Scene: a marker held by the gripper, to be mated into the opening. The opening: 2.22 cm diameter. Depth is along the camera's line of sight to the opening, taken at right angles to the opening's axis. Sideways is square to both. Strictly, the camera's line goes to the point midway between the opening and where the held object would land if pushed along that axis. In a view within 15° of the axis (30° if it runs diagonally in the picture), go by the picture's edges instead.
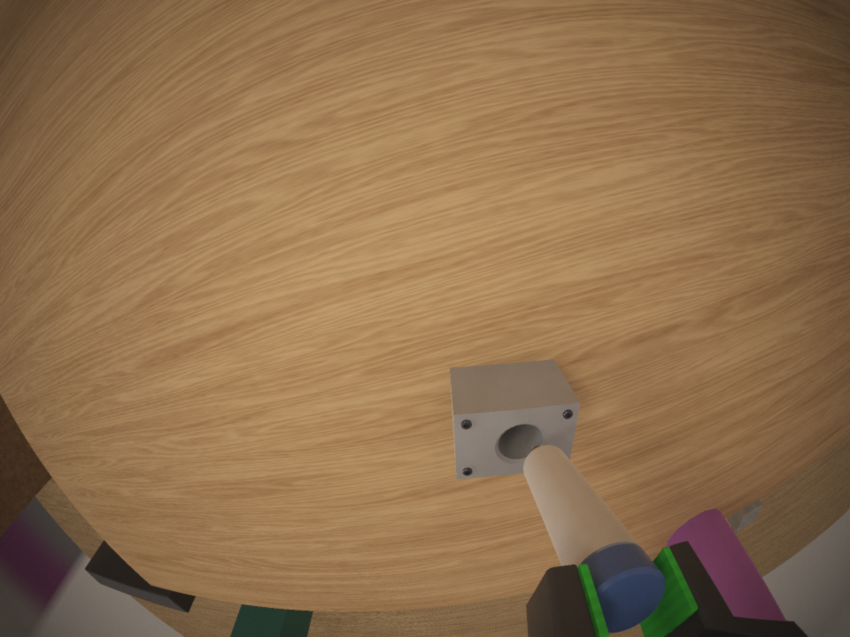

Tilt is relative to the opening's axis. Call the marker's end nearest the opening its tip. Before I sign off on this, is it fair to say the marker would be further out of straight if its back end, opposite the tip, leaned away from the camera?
No

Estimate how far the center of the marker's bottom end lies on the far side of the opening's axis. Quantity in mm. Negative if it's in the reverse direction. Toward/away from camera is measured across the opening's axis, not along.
3.8

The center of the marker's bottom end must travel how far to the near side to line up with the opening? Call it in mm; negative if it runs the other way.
3.8
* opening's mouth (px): (521, 444)
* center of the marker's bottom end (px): (533, 447)
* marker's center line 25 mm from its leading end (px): (544, 464)
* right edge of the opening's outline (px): (543, 437)
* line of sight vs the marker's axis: 21 deg
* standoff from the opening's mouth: 0.5 mm
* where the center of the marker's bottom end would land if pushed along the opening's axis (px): (533, 446)
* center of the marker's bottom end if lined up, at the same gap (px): (521, 445)
